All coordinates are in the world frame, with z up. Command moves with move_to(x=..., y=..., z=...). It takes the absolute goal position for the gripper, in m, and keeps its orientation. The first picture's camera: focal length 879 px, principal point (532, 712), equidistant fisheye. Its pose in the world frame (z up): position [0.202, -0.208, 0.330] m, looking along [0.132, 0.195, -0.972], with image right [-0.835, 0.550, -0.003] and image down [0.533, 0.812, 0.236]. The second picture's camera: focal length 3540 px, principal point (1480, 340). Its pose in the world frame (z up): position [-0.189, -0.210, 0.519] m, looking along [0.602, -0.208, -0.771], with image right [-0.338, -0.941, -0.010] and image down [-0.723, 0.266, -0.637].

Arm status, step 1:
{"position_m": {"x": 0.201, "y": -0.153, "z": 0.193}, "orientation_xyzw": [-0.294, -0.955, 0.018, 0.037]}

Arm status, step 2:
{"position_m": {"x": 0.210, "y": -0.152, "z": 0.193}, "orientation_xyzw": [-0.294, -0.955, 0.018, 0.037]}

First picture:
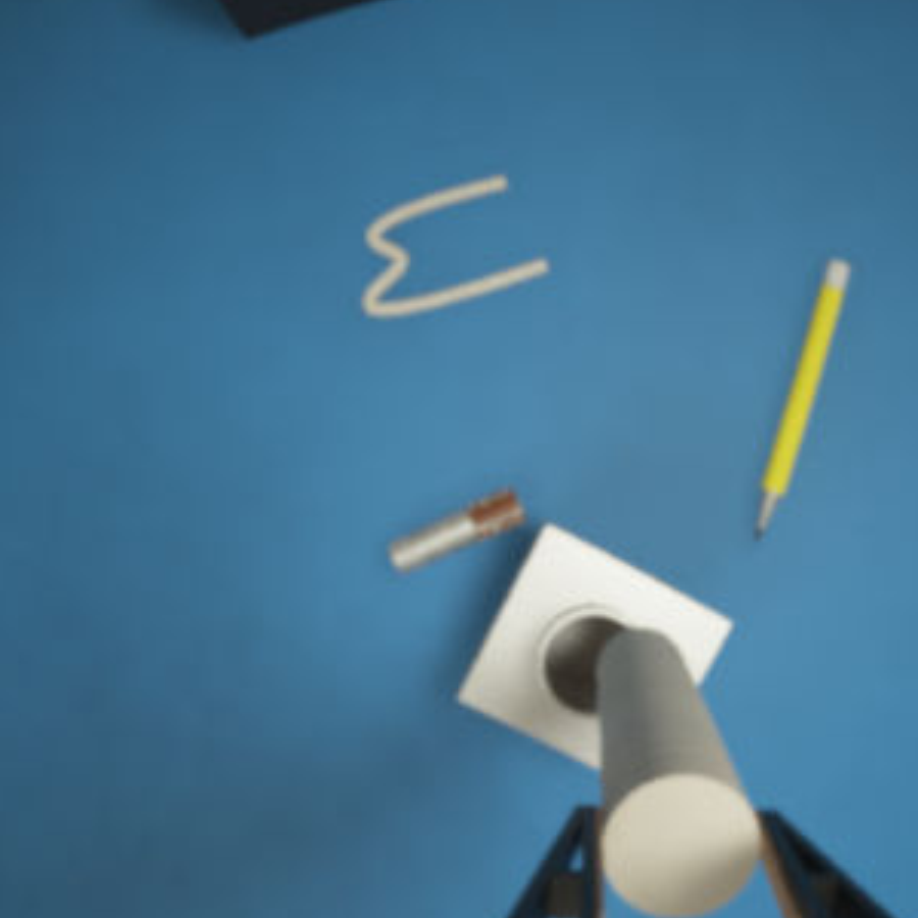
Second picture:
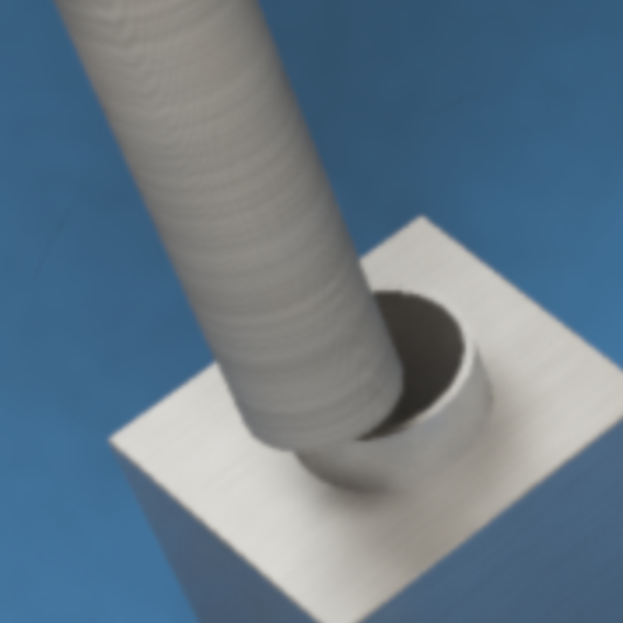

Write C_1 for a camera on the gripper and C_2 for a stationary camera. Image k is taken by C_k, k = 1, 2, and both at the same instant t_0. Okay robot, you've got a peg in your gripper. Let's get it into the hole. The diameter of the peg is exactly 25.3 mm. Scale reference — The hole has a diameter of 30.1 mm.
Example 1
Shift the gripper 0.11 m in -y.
move_to(x=0.210, y=-0.262, z=0.193)

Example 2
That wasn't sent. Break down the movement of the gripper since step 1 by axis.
{"x": 0.009, "y": 0.001, "z": 0.000}

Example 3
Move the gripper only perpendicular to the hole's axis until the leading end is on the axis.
move_to(x=0.221, y=-0.159, z=0.193)

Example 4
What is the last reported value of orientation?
[-0.294, -0.955, 0.018, 0.037]
